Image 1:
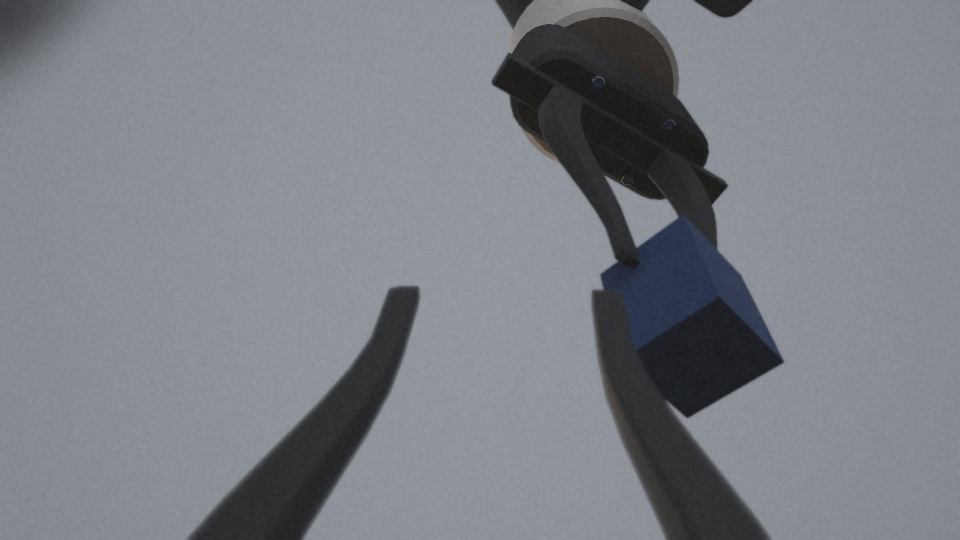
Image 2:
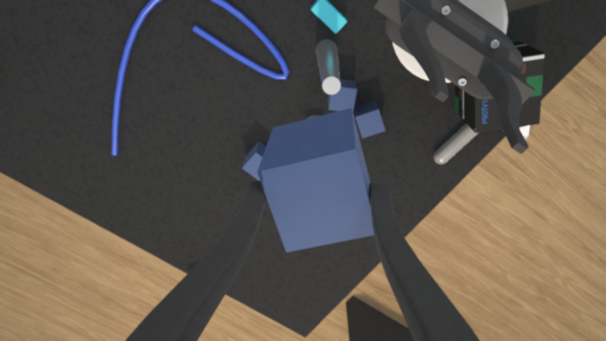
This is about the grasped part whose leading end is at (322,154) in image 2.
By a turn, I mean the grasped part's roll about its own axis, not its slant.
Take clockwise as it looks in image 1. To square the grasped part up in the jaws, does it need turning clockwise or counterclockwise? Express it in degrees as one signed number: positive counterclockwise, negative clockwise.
15
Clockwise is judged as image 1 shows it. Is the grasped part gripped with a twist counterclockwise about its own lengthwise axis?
no
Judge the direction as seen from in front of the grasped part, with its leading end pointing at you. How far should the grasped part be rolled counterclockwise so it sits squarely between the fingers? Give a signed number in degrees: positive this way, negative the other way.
15
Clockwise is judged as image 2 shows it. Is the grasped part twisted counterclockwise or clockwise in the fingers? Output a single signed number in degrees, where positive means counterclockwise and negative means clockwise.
15
